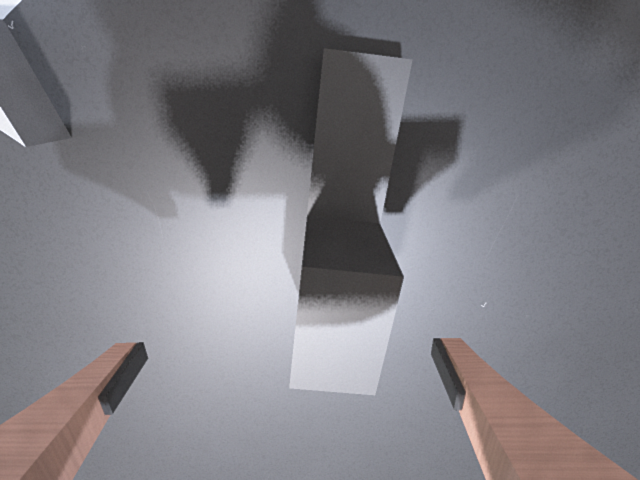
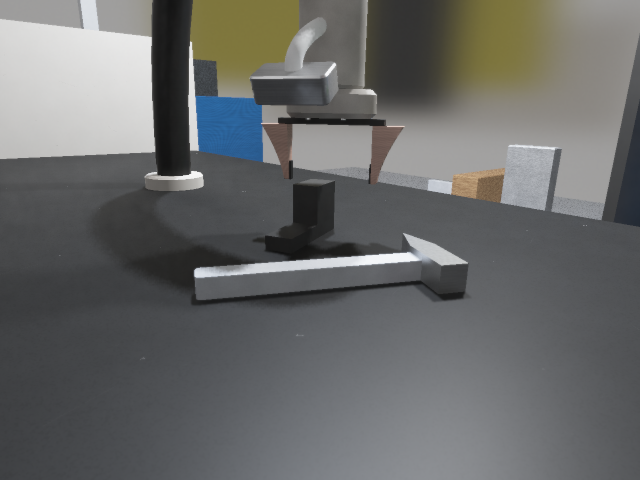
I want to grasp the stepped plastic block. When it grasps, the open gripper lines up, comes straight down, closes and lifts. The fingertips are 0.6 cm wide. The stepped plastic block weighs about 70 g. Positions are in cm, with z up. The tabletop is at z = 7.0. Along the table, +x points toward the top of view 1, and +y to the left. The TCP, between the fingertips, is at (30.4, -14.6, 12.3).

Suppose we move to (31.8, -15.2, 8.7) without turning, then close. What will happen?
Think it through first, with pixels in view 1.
Open fingertips: (202, 248) and (422, 245)
Their height above the table: 1.7 cm
Way in: clear.
The fingers overlap it by 3.5 cm from their tips.
Width at the pads: 2.6 cm
Once gripped, the pads press on it head-on.
Weight: about 70 g
Center of mass: (341, 253), 0.1 cm horizontally from the middle of where it's gripped
The pads can hold that.
Answer: It's held firmly, and lifts cleanly.

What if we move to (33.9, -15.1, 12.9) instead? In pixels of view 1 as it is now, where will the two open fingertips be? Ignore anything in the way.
(124, 247) and (482, 241)
